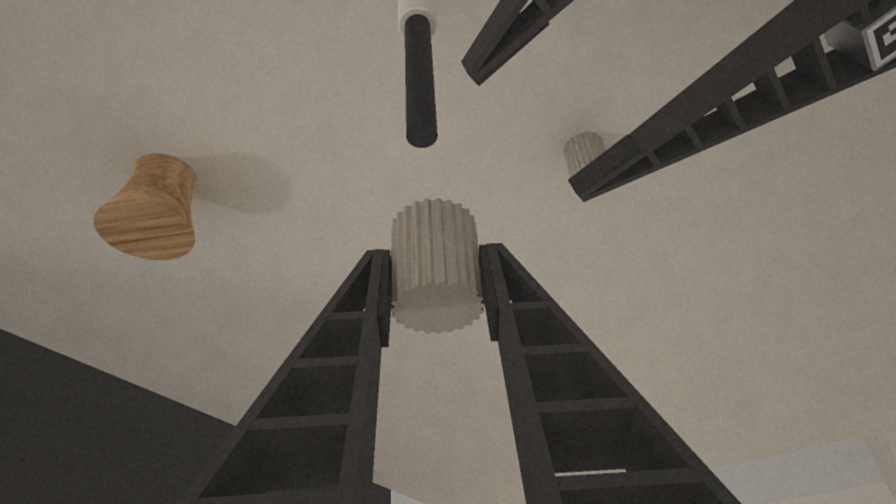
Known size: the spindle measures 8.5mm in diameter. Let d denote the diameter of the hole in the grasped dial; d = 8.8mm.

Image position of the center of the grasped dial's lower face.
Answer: (433, 227)
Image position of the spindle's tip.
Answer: (421, 135)
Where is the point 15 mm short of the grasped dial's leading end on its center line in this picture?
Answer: (436, 277)
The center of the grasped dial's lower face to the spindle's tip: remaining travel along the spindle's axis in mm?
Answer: 28 mm
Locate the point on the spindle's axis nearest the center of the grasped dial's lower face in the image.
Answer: (425, 213)
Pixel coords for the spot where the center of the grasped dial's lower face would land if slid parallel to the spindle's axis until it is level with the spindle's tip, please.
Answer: (429, 149)
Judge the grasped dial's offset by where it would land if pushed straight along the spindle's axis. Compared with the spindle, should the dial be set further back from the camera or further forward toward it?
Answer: Further forward
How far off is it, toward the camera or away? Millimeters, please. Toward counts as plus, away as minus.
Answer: -5 mm
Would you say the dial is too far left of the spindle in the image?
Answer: No
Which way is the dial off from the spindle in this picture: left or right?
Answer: right
